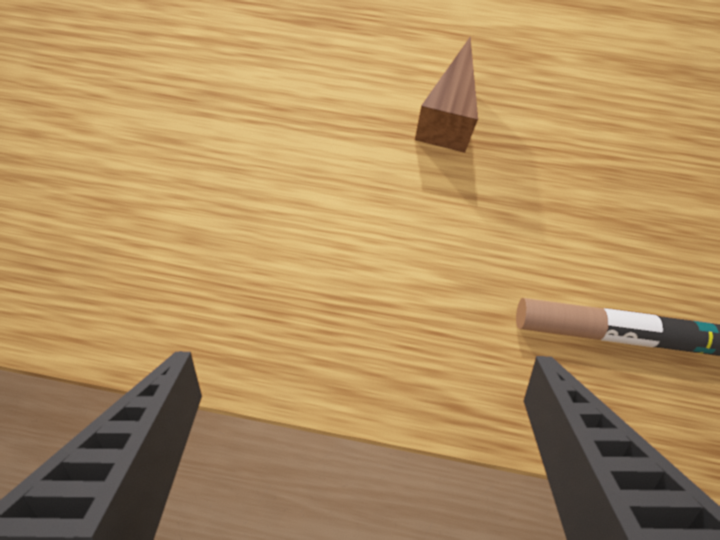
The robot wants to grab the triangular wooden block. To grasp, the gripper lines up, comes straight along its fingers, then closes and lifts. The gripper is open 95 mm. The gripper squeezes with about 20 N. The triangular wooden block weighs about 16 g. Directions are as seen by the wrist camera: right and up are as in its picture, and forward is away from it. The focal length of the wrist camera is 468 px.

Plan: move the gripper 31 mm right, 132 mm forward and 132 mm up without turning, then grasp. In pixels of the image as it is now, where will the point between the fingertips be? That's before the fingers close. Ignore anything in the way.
(416, 91)

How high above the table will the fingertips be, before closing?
19 mm

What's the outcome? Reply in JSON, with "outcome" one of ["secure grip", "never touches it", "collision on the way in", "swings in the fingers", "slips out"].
{"outcome": "secure grip"}

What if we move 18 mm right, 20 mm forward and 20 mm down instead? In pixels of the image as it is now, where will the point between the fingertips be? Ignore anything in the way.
(415, 423)

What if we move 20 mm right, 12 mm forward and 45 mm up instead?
(427, 222)
